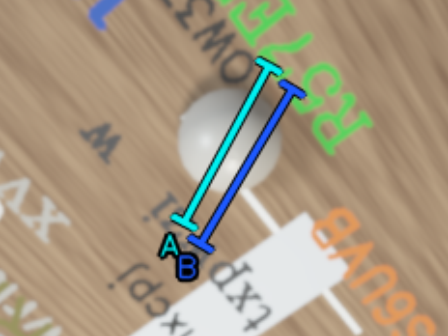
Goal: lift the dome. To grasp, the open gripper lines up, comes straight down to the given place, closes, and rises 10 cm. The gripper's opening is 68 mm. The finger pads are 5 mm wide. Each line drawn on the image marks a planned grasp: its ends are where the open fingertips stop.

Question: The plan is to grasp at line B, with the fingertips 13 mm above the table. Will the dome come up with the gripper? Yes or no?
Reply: No
